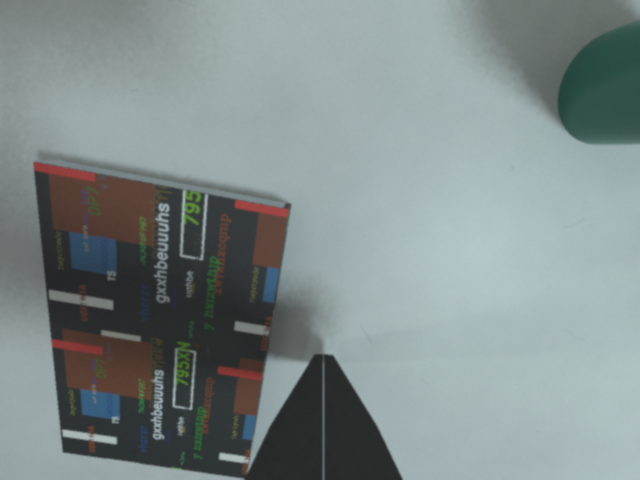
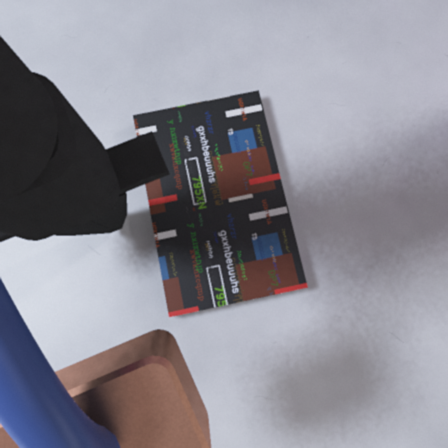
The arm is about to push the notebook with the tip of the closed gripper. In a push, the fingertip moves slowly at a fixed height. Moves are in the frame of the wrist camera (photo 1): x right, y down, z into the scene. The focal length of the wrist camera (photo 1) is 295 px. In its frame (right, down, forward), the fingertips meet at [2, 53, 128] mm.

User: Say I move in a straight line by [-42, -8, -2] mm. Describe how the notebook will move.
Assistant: It slides along with almost no turn.
